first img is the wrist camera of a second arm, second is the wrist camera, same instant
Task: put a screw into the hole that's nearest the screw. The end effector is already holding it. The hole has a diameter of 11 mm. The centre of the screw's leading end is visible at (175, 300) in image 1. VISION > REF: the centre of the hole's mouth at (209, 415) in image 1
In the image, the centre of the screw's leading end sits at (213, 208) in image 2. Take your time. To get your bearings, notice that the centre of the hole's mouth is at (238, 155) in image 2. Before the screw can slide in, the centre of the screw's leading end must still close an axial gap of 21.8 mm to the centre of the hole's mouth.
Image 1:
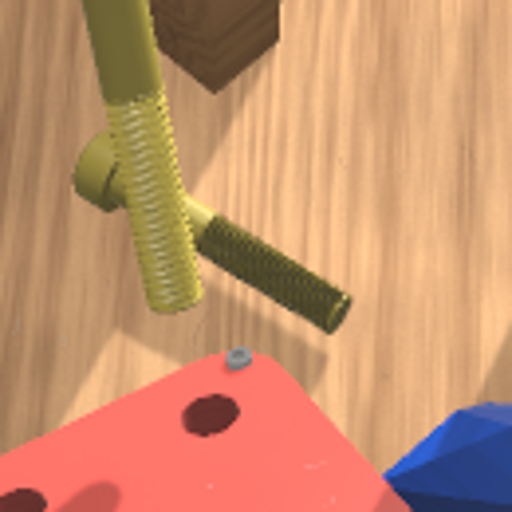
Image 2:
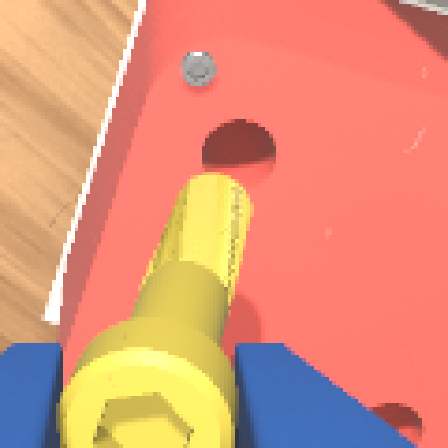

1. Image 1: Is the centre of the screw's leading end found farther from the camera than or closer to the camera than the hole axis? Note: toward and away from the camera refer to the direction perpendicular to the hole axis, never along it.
farther

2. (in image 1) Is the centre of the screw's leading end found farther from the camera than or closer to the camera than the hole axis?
farther

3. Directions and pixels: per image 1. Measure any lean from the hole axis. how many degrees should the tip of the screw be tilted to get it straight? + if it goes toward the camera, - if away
-11°

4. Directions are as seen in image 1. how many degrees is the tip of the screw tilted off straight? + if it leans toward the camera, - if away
+11°

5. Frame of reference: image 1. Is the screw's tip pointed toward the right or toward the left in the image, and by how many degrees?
Toward the left, 3°

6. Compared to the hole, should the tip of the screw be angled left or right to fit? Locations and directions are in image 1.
Right.
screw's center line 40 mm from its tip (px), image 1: (125, 56)
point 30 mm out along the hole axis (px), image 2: (252, 253)
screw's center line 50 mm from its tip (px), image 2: (166, 358)
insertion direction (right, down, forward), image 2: [0.00, -0.52, 0.86]
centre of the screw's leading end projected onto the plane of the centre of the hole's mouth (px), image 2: (207, 141)
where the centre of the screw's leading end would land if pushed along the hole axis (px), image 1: (201, 398)
